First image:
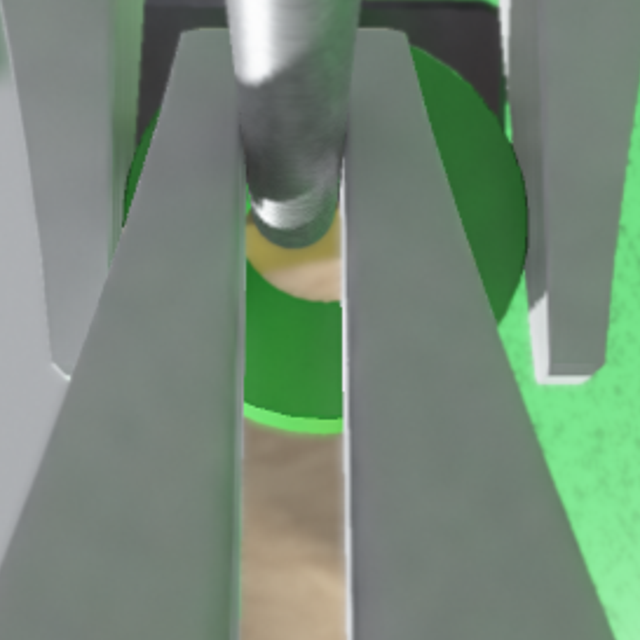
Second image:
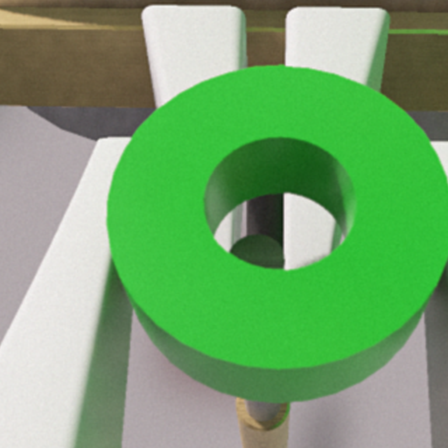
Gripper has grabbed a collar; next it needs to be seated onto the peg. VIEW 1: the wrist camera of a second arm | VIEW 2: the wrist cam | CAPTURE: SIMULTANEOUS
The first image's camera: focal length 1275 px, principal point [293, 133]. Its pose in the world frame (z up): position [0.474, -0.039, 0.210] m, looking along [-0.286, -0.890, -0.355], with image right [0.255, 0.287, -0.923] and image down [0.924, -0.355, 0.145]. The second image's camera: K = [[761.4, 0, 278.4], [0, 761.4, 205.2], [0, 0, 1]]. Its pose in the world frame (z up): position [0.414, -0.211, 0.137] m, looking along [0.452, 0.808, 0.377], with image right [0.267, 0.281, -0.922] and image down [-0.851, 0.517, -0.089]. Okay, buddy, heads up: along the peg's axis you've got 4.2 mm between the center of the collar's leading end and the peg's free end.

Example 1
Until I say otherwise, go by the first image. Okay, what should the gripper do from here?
It's lined up and straight, so push it straight on.
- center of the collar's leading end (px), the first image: [325, 211]
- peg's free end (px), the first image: [293, 208]
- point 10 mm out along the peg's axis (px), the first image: [293, 238]
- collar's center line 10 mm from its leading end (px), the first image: [323, 240]
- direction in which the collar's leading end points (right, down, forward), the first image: [0.00, -0.33, -0.95]
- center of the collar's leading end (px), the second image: [279, 251]
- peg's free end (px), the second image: [256, 260]
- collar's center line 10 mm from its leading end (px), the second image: [279, 208]
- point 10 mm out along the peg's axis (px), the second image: [254, 220]
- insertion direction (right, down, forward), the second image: [-0.01, 0.49, 0.87]
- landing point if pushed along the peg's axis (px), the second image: [279, 267]
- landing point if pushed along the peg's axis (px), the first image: [326, 197]
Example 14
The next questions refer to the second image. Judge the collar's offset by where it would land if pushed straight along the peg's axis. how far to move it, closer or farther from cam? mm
farther, 1 mm
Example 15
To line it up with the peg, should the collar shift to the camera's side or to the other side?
the other side
